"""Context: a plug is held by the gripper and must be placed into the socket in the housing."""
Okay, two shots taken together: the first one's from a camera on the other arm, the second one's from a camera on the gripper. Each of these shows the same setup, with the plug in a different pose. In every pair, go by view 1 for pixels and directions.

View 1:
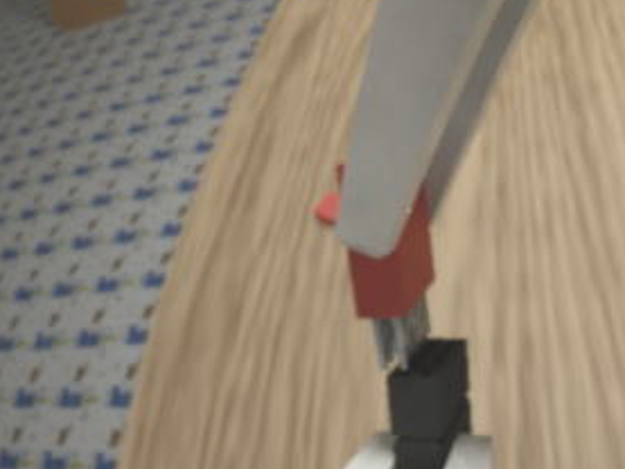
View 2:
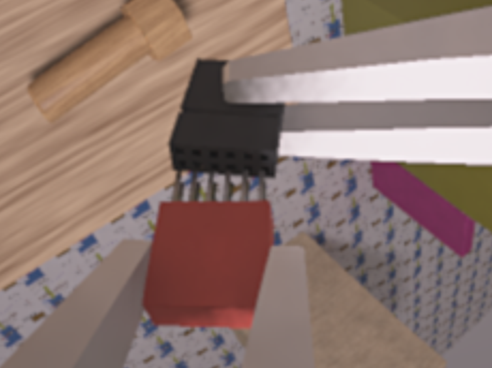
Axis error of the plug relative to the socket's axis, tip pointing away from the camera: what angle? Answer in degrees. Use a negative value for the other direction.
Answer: +2
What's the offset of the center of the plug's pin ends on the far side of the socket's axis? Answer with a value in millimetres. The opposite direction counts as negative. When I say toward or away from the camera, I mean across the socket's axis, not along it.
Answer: +2
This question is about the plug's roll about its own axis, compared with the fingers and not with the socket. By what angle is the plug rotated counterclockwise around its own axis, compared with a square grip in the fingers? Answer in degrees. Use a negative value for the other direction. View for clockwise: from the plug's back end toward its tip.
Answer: 0
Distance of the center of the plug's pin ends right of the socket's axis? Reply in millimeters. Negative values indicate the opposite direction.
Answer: -4
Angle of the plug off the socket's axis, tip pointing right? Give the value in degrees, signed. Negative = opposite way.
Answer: +5
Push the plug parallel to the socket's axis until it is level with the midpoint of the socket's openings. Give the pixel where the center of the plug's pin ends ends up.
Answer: [408, 354]
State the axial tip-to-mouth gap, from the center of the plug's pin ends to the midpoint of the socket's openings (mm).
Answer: 1 mm

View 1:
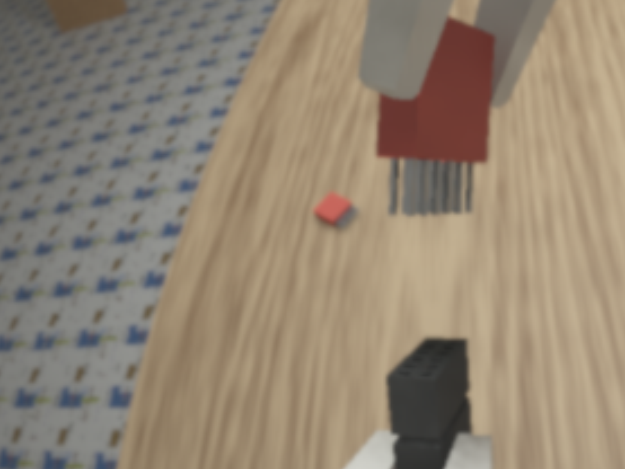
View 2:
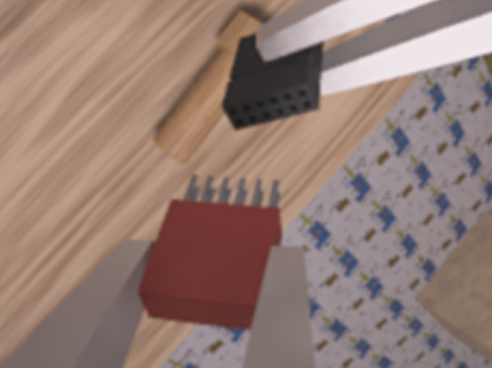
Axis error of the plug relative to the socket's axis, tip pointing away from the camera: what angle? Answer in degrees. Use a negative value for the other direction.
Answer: -2
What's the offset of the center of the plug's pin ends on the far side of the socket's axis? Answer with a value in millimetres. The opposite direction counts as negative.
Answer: +5
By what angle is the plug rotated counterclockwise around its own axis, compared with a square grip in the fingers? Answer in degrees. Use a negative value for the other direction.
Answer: 0
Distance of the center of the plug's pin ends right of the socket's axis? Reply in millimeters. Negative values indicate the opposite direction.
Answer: +1
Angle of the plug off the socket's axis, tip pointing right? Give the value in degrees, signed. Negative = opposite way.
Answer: -3
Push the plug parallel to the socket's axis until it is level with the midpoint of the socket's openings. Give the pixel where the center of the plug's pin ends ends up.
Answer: [437, 346]
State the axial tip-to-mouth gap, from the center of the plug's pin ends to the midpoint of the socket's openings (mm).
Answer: 23 mm

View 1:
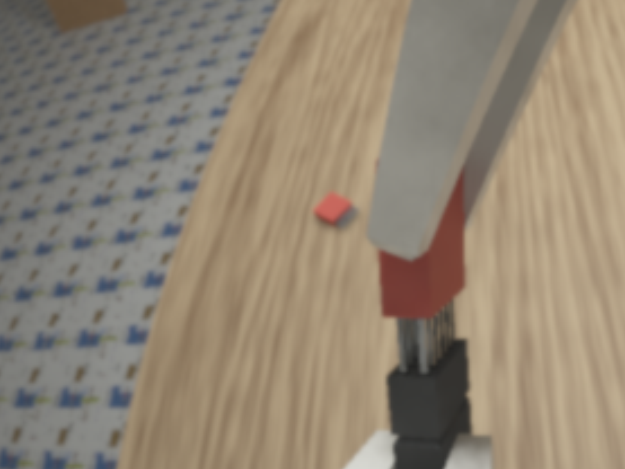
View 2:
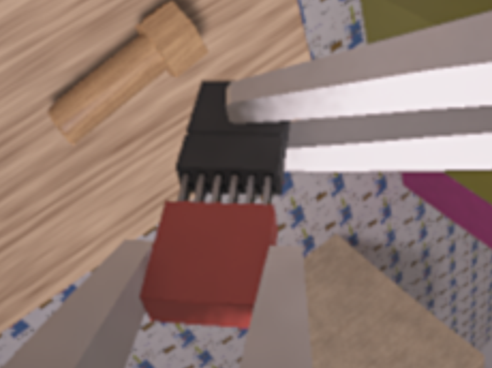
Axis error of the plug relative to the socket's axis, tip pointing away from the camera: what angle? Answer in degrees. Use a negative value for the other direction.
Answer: 0
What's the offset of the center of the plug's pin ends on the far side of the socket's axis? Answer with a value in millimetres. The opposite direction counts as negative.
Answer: 0
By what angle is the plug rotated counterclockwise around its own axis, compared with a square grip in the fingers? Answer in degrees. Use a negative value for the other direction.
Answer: 0
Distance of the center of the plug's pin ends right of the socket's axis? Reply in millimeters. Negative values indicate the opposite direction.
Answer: 0
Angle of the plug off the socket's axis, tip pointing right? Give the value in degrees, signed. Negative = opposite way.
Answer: 0
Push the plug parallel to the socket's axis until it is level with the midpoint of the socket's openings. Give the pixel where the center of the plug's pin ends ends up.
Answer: [430, 356]
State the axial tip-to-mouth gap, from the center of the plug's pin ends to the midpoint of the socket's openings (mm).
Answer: 0 mm

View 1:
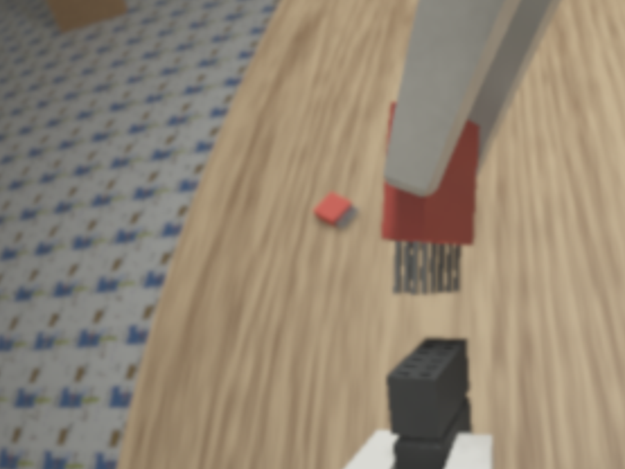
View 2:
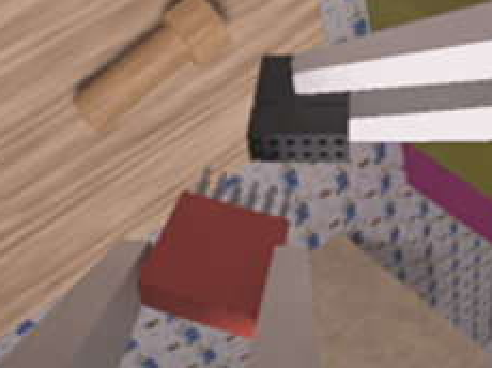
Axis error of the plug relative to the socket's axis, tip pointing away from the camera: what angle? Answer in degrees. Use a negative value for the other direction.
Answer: -9
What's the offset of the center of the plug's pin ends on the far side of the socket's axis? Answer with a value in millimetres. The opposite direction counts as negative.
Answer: +11
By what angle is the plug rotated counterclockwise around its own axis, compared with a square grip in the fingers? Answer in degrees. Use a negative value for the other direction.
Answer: -10
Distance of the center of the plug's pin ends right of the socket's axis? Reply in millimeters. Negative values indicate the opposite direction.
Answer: 0
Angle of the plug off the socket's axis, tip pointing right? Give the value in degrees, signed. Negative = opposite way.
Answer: -4
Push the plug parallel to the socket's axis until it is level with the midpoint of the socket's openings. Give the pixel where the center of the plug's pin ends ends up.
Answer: [431, 338]
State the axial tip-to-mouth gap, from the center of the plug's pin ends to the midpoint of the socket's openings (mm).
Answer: 9 mm

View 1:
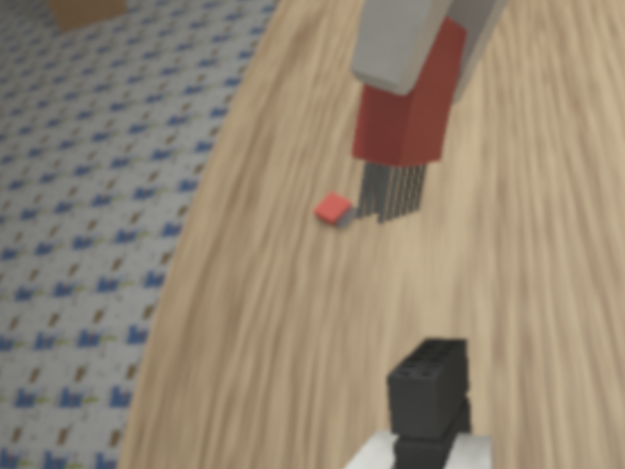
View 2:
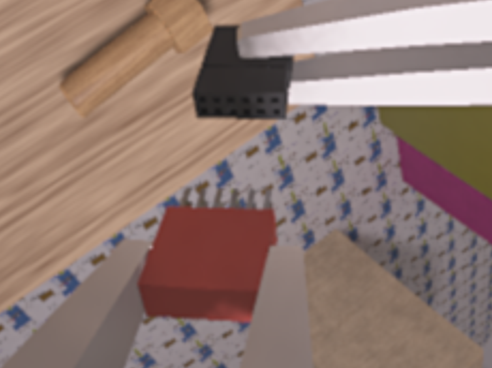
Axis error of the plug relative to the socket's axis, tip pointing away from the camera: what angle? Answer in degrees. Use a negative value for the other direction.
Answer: +5
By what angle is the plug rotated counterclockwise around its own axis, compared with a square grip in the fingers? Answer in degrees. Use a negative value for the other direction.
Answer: 0
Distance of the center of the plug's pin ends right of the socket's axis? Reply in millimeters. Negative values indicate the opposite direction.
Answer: -6
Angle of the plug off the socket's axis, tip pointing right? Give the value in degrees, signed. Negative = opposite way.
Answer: -11
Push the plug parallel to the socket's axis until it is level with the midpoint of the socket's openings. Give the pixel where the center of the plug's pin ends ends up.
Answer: [396, 355]
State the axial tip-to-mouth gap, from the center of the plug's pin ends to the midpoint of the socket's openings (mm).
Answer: 24 mm

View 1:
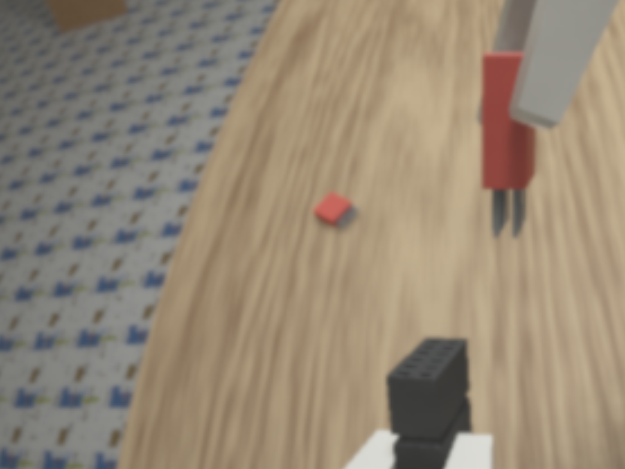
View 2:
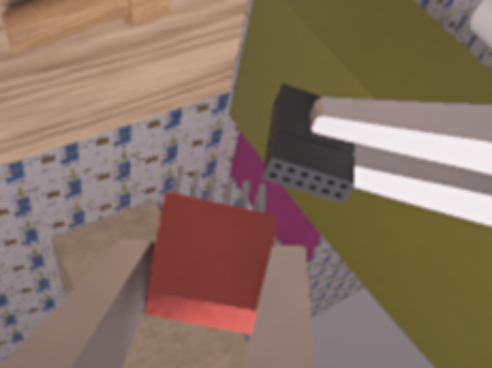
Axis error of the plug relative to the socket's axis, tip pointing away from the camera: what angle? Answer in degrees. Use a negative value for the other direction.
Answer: +4
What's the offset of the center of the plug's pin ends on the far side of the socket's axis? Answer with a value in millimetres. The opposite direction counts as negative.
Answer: +20
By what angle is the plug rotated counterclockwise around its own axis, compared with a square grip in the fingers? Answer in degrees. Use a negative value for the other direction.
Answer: -20
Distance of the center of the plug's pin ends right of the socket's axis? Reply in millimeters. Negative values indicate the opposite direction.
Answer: +15
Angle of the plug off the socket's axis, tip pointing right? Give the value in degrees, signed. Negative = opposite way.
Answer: 0
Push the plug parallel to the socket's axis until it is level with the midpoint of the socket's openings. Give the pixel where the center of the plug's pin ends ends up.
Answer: [512, 322]
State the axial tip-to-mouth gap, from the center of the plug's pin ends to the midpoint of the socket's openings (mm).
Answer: 19 mm
